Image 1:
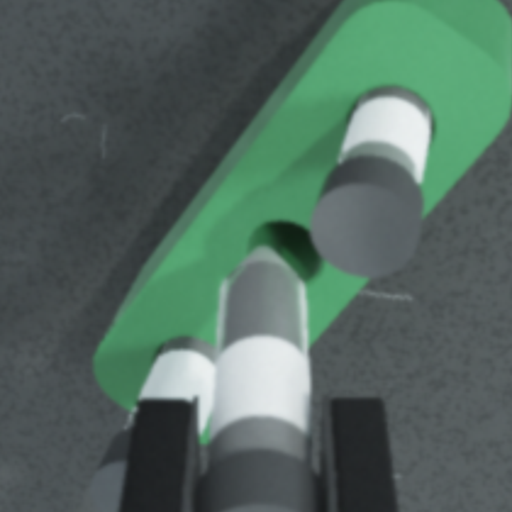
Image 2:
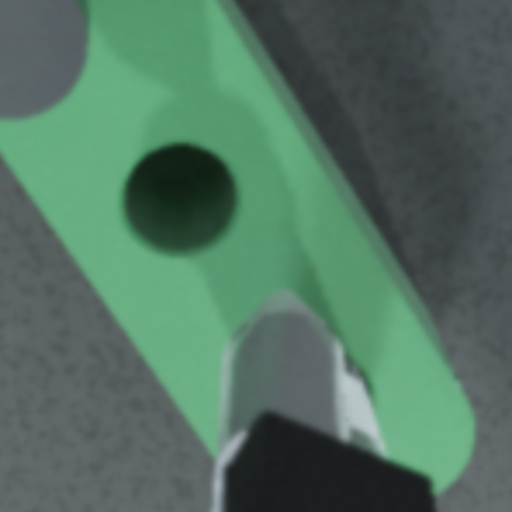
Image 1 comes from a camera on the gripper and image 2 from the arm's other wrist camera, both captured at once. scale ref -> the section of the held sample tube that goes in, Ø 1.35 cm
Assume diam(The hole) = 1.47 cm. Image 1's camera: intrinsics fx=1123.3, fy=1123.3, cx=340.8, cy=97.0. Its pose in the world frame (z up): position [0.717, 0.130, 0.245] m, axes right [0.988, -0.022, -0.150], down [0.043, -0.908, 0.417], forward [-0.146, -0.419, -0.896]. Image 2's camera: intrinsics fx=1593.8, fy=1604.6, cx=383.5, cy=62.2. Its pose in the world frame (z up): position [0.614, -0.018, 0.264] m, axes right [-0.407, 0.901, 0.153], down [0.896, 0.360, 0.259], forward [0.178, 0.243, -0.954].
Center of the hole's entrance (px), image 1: (283, 255)
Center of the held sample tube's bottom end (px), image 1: (263, 254)
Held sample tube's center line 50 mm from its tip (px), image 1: (260, 471)
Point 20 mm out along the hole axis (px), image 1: (260, 318)
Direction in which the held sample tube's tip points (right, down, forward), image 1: [-0.05, -0.43, 0.90]
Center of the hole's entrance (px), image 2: (180, 199)
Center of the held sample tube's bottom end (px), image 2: (283, 300)
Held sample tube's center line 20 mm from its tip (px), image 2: (283, 406)
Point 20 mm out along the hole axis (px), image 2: (185, 257)
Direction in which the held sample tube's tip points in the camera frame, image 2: [-0.05, -0.43, 0.90]
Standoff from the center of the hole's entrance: 19.7 mm
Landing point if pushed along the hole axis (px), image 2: (269, 240)
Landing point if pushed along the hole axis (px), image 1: (286, 195)

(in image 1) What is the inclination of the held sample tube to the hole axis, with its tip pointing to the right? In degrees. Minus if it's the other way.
-11.3

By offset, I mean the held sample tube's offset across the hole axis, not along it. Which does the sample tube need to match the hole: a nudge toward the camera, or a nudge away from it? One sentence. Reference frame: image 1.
It needs a nudge away from the camera.

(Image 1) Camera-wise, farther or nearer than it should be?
Nearer

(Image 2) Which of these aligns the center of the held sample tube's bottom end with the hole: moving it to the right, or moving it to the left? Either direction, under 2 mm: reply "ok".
Left

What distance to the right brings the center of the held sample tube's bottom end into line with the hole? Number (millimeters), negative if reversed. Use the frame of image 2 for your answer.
-10.5
